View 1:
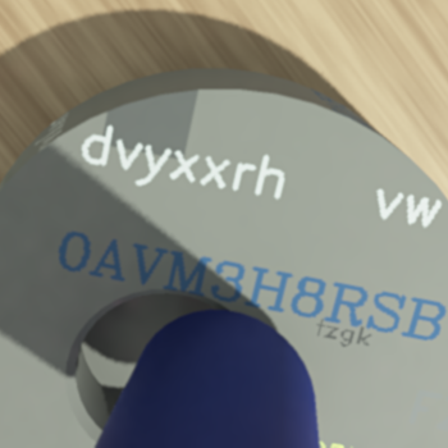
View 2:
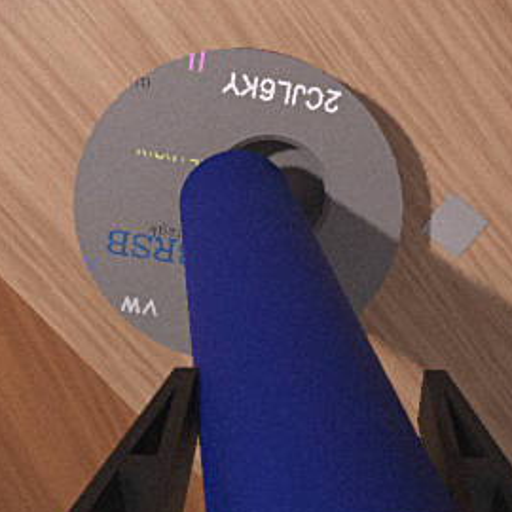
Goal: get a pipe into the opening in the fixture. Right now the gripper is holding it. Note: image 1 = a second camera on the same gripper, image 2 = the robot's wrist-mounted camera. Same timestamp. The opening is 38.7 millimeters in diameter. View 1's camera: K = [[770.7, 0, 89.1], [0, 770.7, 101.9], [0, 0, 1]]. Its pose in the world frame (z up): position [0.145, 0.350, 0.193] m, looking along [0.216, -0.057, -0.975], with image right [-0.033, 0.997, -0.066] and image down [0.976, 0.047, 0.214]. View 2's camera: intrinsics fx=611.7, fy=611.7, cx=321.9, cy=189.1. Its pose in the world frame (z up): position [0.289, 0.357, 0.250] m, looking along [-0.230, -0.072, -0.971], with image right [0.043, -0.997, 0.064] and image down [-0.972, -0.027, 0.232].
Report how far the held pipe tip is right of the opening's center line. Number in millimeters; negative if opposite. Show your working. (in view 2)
Tip at x=235, y=202, opening at x=269, y=196
Gap along the axis ≈ 6.1 mm
Pushed straight in, it lands at x=237, y=197
Its miss has a component of 32.8 px left
Scale that way ≈ 2.92 px/mm
Offset = 32.8 / 2.92 = 11.2 mm
Answer: -11.2
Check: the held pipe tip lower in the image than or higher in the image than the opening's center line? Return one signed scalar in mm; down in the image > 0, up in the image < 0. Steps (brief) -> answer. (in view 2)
Tip at x=235, y=202, opening at x=269, y=196
Gap along the axis ≈ 6.1 mm
Pushed straight in, it lands at x=237, y=197
Its miss has a component of 1.0 px down in the image
Scale that way ≈ 2.82 px/mm
Offset = 1.0 / 2.82 = 0.4 mm
Answer: 0.4
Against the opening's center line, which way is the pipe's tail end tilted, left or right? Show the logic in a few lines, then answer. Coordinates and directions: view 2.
Tip at x=235, y=202
50 mm back along its center line: x=258, y=279
If it were straight, that would be at x=221, y=251
The difference has a component of 35.5 px right
At about 3.91 px/mm, that's 35.5 / 3.91 = 9.1 mm
Its tail end leans asin(9.1 / 50) = 10° that way, so its tip points left
Answer: right
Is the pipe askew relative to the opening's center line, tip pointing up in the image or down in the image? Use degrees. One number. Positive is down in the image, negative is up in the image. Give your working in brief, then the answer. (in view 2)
Tip at x=235, y=202
50 mm back along its center line: x=258, y=279
If it were straight, that would be at x=221, y=251
The difference has a component of 30.2 px down in the image
At about 3.67 px/mm, that's 30.2 / 3.67 = 8.2 mm
Its tail end leans asin(8.2 / 50) = 9° that way, so its tip points up in the image
Answer: -9
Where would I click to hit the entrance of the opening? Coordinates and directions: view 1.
x=165, y=381
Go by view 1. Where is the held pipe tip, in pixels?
x=221, y=398
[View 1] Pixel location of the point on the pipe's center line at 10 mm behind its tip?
x=217, y=420
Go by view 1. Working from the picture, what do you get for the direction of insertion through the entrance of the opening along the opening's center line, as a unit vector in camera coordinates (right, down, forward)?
[0.07, -0.21, 0.97]
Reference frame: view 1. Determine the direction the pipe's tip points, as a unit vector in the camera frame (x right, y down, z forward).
[0.25, -0.05, 0.97]
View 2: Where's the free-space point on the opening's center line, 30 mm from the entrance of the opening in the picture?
x=267, y=220
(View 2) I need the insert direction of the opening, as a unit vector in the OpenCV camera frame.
[-0.06, -0.23, 0.97]
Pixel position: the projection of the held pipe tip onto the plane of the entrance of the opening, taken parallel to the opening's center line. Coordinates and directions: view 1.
x=218, y=381
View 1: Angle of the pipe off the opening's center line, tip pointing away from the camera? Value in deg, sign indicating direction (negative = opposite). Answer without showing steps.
11
